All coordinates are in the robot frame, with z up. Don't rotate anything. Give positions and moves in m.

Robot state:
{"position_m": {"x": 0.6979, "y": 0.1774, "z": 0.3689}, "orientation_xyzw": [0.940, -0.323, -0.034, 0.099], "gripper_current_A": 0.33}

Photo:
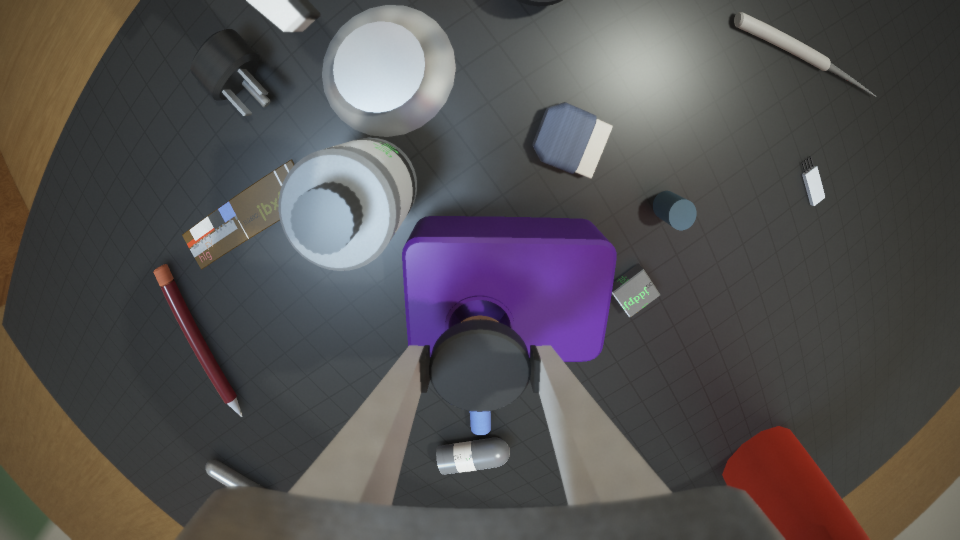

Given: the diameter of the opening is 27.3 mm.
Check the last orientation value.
[0.940, -0.323, -0.034, 0.099]
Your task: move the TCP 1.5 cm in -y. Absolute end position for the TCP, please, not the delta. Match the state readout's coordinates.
{"x": 0.6979, "y": 0.1624, "z": 0.3689}
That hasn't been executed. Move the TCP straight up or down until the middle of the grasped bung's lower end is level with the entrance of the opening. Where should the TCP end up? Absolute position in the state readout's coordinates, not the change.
{"x": 0.6979, "y": 0.1774, "z": 0.3593}
